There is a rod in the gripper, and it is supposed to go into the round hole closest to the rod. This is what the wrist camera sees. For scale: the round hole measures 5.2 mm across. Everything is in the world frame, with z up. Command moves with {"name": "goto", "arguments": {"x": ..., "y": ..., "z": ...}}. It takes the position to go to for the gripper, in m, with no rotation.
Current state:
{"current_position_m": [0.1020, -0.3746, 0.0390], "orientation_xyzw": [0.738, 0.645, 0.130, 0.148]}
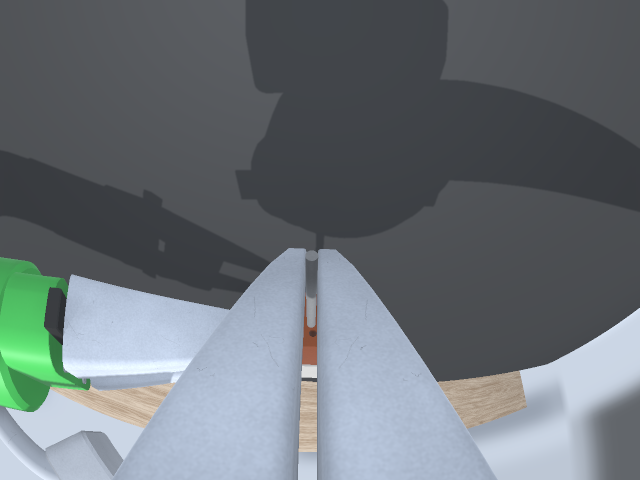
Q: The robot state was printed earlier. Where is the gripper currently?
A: [0.1020, -0.3746, 0.0390]
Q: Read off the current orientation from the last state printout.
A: [0.738, 0.645, 0.130, 0.148]
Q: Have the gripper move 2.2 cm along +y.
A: {"name": "goto", "arguments": {"x": 0.1020, "y": -0.3526, "z": 0.0390}}
